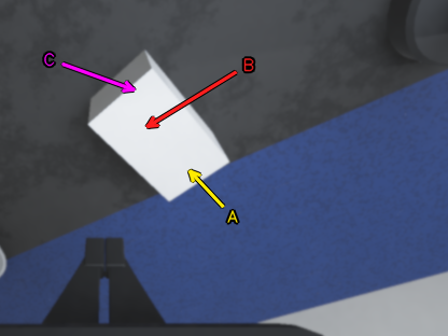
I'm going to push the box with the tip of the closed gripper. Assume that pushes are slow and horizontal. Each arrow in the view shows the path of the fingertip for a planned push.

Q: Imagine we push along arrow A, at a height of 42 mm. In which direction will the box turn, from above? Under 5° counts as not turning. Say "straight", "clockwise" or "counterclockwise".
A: straight
